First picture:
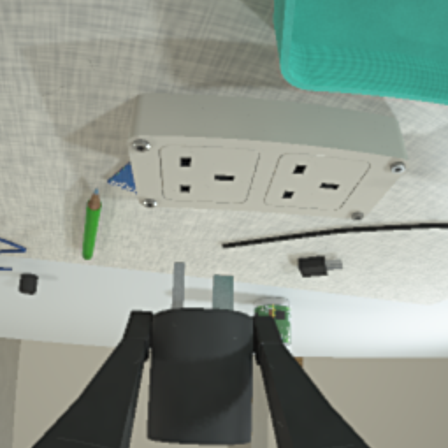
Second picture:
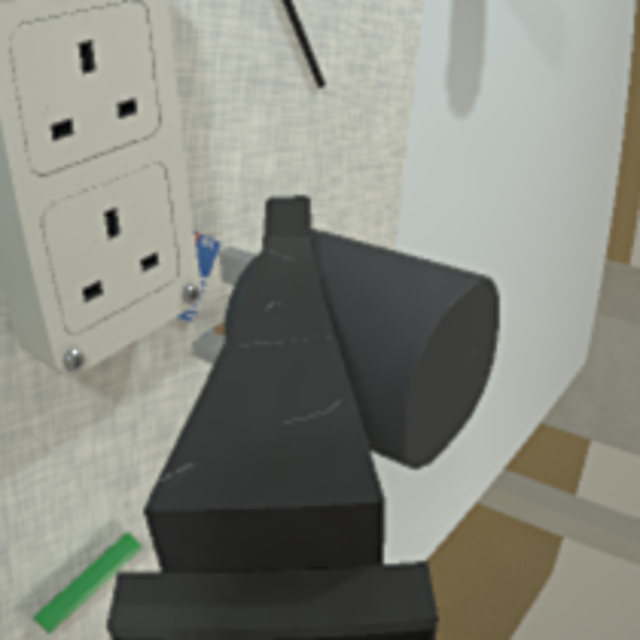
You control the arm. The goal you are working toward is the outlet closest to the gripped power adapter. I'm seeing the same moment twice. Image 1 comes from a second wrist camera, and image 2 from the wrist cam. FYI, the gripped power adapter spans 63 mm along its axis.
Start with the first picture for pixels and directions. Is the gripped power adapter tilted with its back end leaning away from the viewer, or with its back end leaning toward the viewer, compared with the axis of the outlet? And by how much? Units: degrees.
0°
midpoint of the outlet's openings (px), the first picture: (207, 177)
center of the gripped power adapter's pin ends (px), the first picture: (204, 275)
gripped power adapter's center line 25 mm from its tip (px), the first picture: (202, 338)
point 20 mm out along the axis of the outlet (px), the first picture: (206, 217)
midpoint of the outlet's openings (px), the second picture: (116, 247)
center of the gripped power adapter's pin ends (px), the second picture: (227, 290)
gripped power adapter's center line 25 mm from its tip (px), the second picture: (307, 320)
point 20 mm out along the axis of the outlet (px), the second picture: (161, 264)
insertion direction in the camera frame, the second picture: [-0.78, -0.23, 0.58]
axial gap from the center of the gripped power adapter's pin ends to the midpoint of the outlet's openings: 45 mm
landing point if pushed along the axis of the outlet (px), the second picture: (116, 248)
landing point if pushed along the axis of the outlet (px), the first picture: (206, 176)
